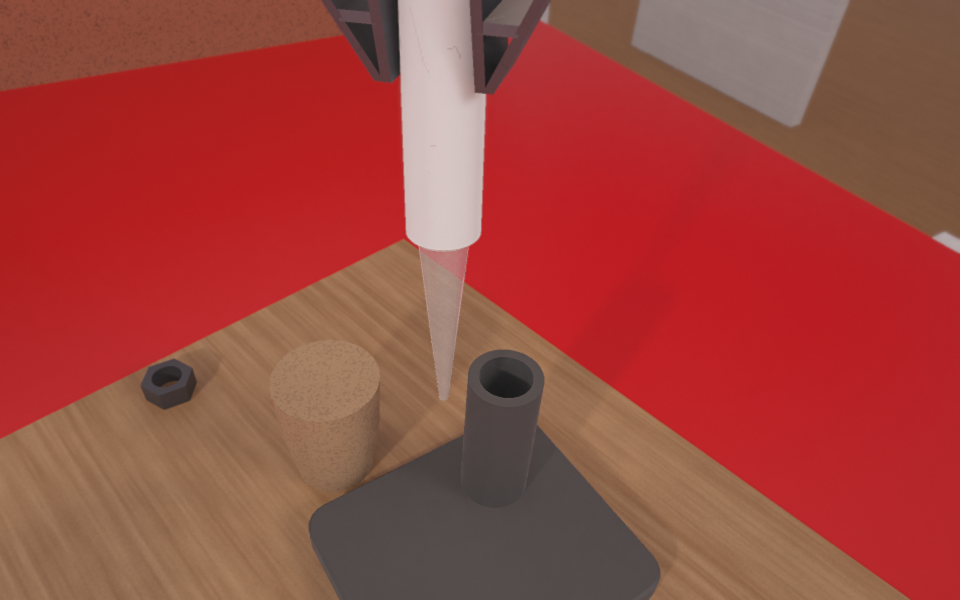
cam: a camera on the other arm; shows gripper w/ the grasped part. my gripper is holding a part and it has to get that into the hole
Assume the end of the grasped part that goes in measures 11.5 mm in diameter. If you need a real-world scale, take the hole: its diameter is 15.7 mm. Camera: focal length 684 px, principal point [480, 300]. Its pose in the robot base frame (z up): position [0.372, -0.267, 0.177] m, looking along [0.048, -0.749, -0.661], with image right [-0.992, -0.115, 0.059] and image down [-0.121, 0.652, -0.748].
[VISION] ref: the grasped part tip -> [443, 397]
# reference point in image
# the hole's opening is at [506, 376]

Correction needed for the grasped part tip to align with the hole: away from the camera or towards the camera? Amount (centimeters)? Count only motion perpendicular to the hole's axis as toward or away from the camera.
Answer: away, 1.69 cm
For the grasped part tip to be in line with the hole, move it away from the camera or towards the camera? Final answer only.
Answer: away
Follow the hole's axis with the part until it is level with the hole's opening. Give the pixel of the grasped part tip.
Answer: [442, 418]
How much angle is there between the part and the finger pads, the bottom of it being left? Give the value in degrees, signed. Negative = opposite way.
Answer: 1
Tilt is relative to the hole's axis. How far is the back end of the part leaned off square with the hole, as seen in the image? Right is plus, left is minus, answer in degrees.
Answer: -2°
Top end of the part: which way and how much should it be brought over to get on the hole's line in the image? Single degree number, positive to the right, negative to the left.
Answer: 2°
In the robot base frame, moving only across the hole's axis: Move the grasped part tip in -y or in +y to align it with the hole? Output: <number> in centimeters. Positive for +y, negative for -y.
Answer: -1.78
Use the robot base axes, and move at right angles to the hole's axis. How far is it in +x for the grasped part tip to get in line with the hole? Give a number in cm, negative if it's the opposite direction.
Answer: -1.54
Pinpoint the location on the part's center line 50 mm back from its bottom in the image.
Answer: [443, 227]
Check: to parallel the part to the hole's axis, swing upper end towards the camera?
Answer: yes
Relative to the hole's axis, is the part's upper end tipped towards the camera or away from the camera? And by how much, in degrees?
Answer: away, 6°
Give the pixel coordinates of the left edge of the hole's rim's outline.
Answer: [478, 374]
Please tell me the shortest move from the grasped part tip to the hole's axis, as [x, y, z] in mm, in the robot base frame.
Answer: [-15.4, -17.8, 0.0]
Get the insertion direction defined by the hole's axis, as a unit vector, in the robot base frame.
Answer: [0.00, 0.00, -1.00]
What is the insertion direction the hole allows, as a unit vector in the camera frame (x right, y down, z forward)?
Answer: [-0.06, 0.75, 0.66]
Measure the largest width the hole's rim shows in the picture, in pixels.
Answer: 55 px
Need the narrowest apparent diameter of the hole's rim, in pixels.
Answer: 41 px
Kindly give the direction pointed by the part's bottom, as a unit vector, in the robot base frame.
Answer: [-0.04, 0.10, -0.99]
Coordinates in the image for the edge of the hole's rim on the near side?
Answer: [505, 398]
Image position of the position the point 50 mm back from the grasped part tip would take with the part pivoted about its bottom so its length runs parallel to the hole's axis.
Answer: [449, 241]
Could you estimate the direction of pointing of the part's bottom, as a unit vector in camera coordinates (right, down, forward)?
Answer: [-0.03, 0.81, 0.58]
